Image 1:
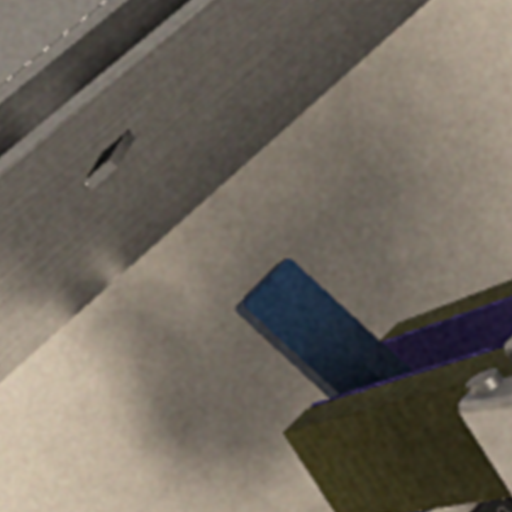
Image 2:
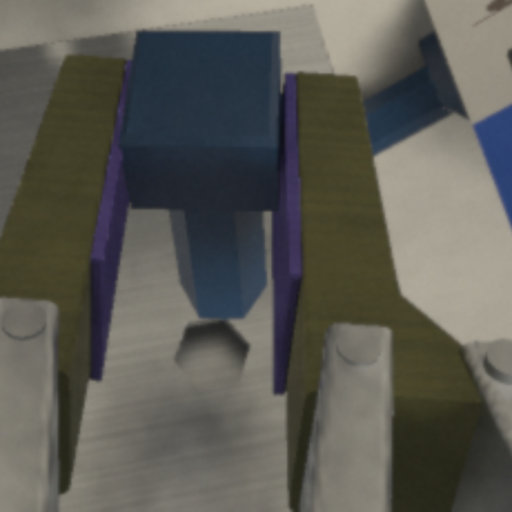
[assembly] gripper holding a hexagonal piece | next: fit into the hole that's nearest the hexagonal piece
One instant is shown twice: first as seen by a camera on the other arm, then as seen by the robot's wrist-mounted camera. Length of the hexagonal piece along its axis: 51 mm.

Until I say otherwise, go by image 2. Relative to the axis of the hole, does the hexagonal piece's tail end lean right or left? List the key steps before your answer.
Tip at (223, 286)
50 mm back along its center line: (202, 83)
If it were straight, that would be at (242, 141)
The difference has a component of 48.4 px left
At about 7.85 px/mm, that's 48.4 / 7.85 = 6.2 mm
Its tail end leans asin(6.2 / 50) = 7° that way, so its tip points right
Final answer: left
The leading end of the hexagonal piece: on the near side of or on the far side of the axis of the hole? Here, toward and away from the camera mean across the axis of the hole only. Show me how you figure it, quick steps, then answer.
Image 2: tip at (223, 286), hole at (212, 352)
Image 1: tip at (260, 282), hole at (109, 160)
Let g be the gap along the axis, d the offset away from image 2's camera, and s the offset to the right in image 2
s ≈ 0.5 mm
In image 2 it looks 10.3 mm out along the axis: 0.3 g + 0.95 d = 10.3
In image 1 it looks 35.9 mm out along the axis: 0.96 g + 0.18 d - 0.22 s = 35.9
Solving: g = 37.7 mm, d = -1.1 mm
Final answer: near side
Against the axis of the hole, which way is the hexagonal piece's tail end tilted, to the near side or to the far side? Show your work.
If it were straight, the hexagonal piece would be seen about 21° from end-on
It's seen about 31° from end-on
Its tail end leans 31 - 21 = 10° to the far side, so its tip points to the near side
Final answer: far side
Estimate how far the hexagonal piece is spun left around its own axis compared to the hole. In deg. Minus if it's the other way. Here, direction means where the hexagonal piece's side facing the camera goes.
+15
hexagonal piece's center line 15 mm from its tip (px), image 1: (320, 338)
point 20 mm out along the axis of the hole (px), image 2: (216, 316)
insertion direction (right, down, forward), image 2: [-0.04, 0.59, 0.81]
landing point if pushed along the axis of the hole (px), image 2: (214, 358)
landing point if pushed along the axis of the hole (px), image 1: (110, 156)
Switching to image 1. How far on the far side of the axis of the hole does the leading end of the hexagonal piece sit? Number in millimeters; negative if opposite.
-1.1
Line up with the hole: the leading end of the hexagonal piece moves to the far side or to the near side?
far side
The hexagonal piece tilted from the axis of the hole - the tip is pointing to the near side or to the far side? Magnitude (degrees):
11° to the near side
